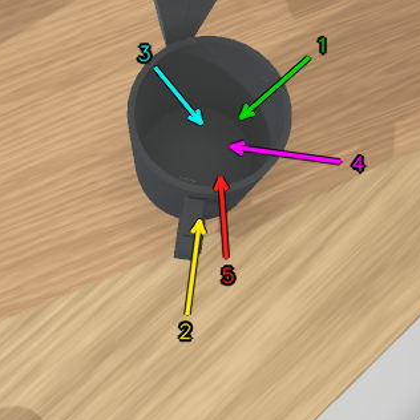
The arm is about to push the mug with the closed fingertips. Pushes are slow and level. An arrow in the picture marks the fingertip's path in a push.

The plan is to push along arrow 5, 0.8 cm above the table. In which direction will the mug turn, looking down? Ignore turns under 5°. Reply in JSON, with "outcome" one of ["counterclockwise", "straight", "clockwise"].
{"outcome": "counterclockwise"}
